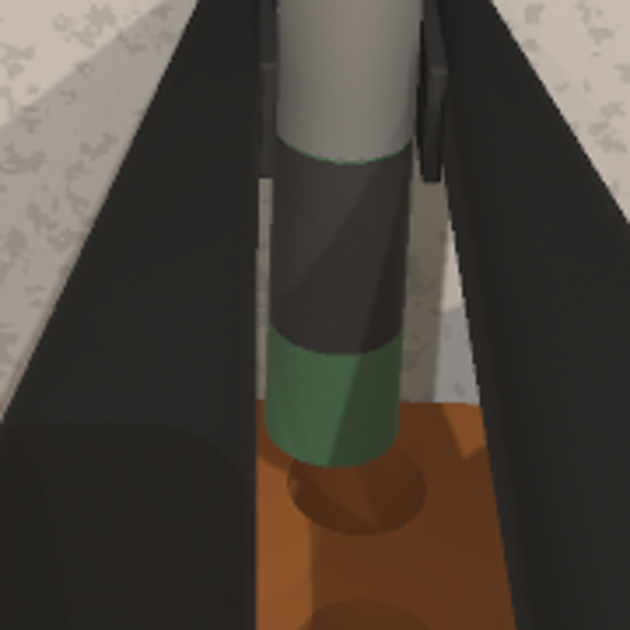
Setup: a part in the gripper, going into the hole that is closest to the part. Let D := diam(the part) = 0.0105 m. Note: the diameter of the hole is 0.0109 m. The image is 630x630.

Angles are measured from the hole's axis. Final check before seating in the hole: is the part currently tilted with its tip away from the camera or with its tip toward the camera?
It is tilted with its tip 2° toward the camera.
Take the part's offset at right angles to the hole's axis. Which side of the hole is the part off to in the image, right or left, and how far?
Left, 2.2 mm
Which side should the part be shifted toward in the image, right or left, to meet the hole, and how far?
Right, 2.2 mm
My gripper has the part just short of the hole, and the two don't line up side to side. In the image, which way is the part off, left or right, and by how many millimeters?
Left, 2.2 mm
